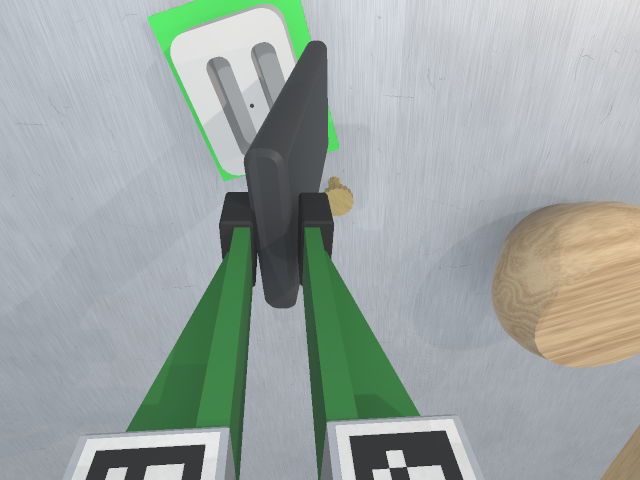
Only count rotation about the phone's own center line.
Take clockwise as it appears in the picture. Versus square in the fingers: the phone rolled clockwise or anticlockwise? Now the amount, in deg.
4.9° anticlockwise
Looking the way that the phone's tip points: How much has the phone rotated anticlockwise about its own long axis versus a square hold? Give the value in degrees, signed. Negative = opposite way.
4.9
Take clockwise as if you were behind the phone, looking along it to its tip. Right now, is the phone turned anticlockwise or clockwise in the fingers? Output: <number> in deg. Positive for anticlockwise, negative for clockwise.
4.9
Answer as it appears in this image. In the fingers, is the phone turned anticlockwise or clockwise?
Anticlockwise
